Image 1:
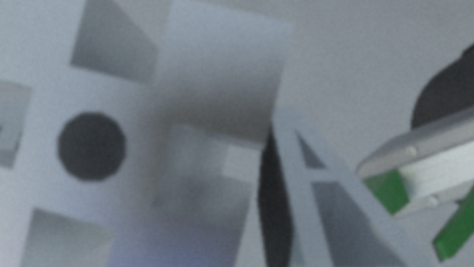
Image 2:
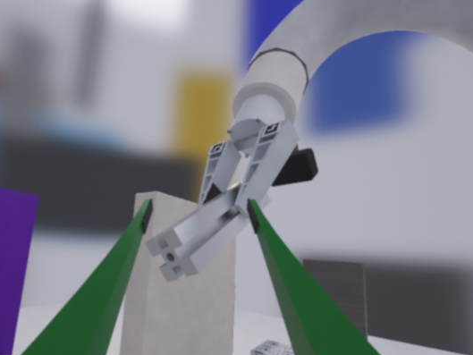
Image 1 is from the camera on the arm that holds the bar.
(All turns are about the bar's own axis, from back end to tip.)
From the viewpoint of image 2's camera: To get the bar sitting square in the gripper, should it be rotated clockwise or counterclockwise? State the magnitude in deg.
13° clockwise
